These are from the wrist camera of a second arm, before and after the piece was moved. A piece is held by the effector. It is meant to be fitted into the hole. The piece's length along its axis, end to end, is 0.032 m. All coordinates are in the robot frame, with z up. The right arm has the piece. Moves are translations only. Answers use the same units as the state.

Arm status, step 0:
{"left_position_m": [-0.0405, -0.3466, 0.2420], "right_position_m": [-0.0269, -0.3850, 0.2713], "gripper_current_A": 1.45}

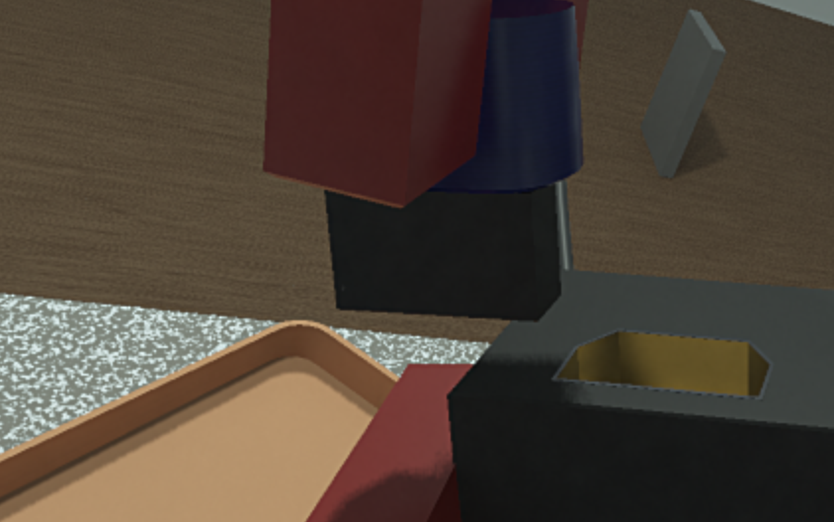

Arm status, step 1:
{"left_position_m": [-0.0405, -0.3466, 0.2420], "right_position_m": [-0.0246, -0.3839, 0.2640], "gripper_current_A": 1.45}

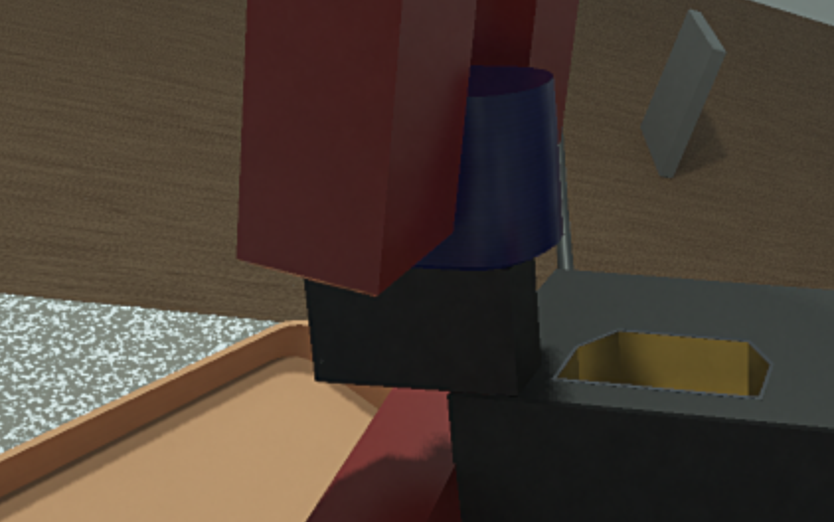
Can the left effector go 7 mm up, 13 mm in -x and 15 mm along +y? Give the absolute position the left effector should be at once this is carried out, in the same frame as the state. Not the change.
[-0.0535, -0.3316, 0.2490]

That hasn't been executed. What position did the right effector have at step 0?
[-0.0269, -0.3850, 0.2713]
